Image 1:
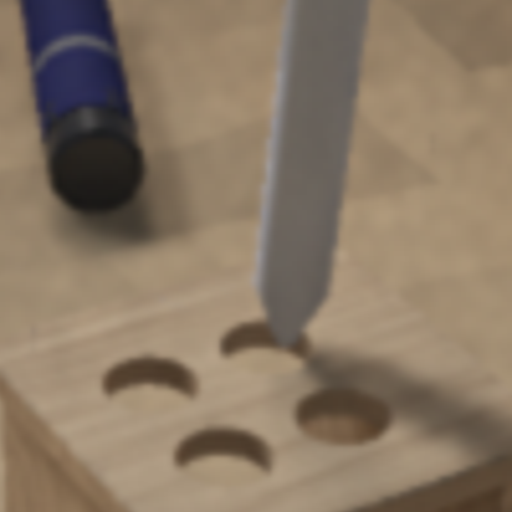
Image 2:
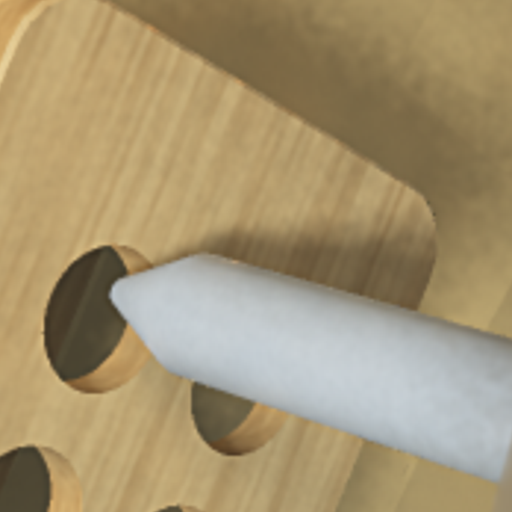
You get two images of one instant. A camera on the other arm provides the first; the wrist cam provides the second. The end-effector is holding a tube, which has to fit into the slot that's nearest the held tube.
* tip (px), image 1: [285, 341]
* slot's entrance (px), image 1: [266, 347]
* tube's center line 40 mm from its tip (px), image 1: [323, 33]
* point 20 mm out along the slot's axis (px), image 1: [276, 195]
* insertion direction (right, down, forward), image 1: [-0.06, 0.81, 0.59]
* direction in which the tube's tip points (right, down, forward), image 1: [-0.11, 0.79, 0.61]
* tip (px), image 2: [122, 292]
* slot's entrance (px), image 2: [105, 319]
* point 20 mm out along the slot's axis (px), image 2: [291, 385]
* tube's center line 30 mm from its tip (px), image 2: [435, 389]
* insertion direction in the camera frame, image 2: [-0.66, -0.23, 0.72]
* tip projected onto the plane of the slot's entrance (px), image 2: [120, 291]
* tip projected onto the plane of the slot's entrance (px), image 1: [285, 343]
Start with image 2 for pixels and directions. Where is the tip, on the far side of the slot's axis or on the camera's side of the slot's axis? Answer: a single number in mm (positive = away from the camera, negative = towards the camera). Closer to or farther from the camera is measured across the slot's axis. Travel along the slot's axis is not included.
0.5
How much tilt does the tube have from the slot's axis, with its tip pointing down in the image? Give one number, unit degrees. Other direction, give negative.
1
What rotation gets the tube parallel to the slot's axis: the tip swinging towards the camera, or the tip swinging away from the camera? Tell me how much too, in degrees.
away, 3°
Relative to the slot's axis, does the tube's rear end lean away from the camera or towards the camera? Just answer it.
away
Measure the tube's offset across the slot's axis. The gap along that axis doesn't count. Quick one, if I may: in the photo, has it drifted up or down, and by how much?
Up, 2.2 mm
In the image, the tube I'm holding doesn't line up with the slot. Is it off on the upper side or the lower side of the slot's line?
upper
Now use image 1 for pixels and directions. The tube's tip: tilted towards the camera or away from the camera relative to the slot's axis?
away
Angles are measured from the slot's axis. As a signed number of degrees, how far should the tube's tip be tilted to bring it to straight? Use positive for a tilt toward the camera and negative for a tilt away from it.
+2°
